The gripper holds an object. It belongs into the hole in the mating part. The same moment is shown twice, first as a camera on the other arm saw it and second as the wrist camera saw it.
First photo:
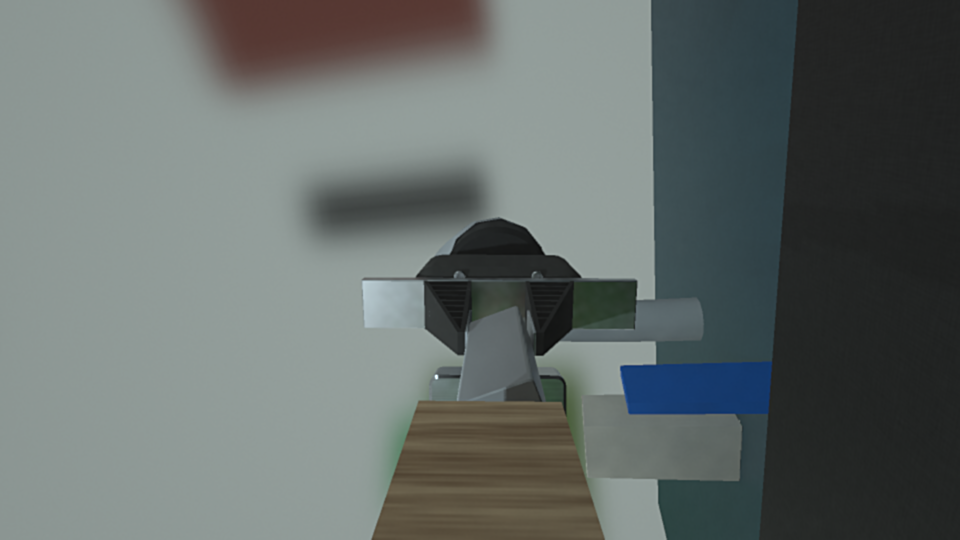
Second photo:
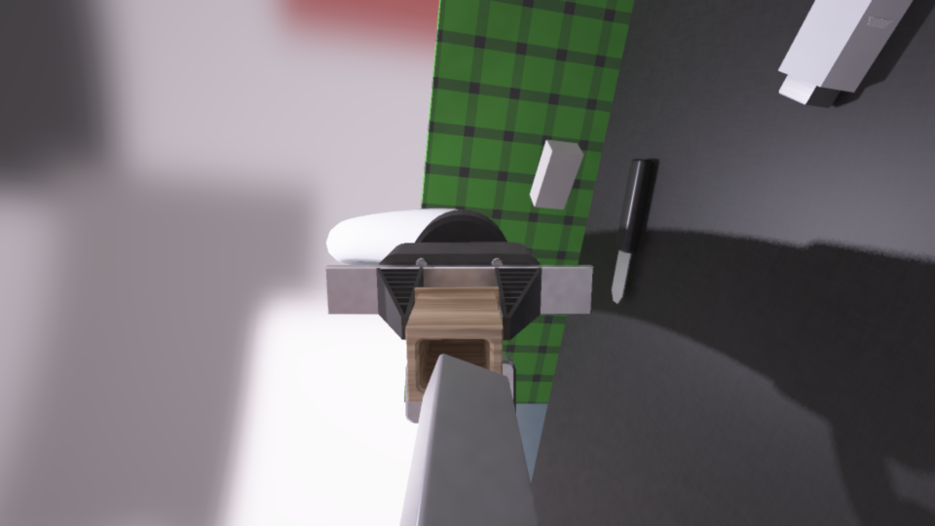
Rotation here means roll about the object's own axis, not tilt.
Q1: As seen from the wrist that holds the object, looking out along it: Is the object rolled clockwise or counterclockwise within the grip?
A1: Clockwise
